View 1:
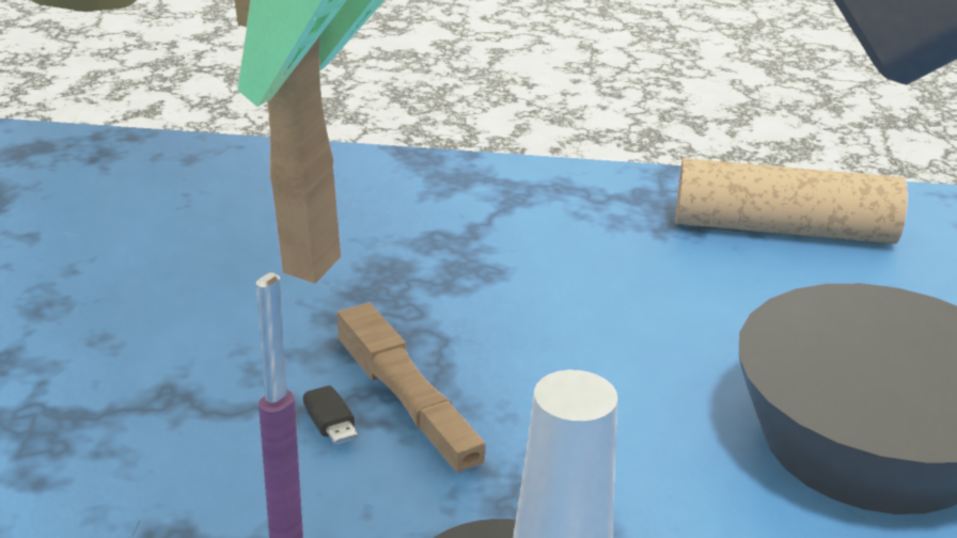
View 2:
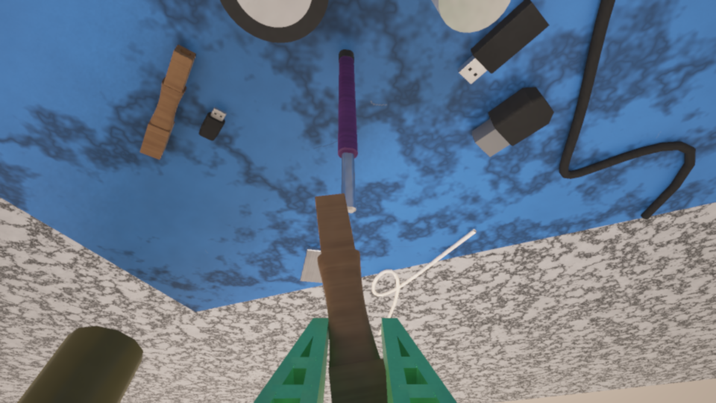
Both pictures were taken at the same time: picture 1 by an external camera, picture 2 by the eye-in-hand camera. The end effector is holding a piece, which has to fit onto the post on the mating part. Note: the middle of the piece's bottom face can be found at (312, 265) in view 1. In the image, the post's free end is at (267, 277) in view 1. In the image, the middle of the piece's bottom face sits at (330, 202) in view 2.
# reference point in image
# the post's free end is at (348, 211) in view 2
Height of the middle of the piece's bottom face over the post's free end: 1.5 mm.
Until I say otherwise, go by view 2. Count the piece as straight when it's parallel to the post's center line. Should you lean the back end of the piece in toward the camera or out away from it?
away

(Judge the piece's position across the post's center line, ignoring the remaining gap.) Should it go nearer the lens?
No

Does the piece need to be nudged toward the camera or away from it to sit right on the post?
Away from it

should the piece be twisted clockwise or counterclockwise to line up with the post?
clockwise
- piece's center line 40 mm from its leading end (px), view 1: (294, 96)
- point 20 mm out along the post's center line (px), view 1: (261, 190)
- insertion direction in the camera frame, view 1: [-0.03, 0.85, 0.52]
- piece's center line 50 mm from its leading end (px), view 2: (352, 345)
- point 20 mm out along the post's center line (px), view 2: (349, 258)
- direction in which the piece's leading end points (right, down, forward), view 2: [-0.16, -0.72, 0.68]
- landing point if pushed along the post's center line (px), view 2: (330, 199)
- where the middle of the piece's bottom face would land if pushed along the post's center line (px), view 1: (312, 271)

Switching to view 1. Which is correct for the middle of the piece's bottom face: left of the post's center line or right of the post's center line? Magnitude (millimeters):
right, 9.1 mm
